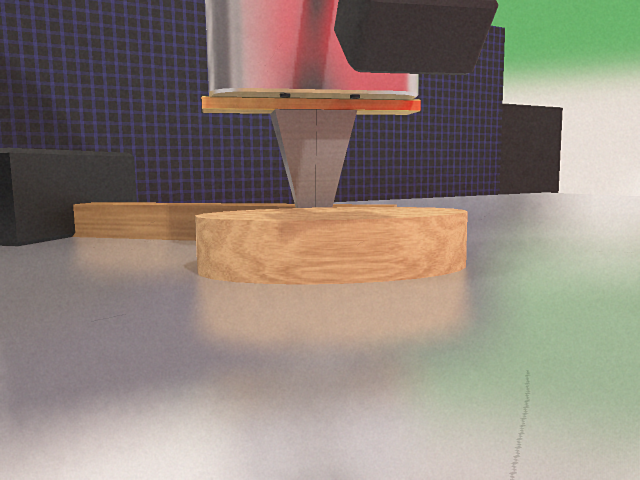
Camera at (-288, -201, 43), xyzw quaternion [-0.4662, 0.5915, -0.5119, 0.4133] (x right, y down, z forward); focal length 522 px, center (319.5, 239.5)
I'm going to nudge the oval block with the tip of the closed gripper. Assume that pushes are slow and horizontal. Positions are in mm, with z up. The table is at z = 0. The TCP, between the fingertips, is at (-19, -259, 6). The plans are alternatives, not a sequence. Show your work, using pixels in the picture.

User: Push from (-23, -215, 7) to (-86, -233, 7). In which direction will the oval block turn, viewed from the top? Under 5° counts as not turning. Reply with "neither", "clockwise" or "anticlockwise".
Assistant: Center of mass: (333, 240)
Path: (229, 242) to (286, 261)
Looking along the push, its line passes 28 mm right of the center of mass.
Pushing on the right turns it counterclockwise.
Answer: anticlockwise

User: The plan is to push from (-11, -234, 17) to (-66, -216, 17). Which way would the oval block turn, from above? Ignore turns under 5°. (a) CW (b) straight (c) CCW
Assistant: Center of mass: (333, 240)
Path: (265, 219) to (238, 233)
Looking along the push, its line passes 40 mm right of the center of mass.
Pushing on the right turns it counterclockwise.
Answer: c

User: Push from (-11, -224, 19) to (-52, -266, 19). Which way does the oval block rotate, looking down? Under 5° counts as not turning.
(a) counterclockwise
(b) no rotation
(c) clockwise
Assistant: Center of mass: (333, 240)
Path: (245, 215) to (343, 220)
Looking along the push, its line passes 18 mm left of the center of mass.
Pushing on the left turns it clockwise.
Answer: c

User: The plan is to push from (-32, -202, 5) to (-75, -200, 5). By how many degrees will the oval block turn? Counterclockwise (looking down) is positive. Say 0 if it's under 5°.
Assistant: Center of mass: (333, 240)
Path: (204, 249) to (200, 265)
Looking along the push, its line passes 57 mm right of the center of mass.
Pushing on the right turns it counterclockwise.
Answer: 25
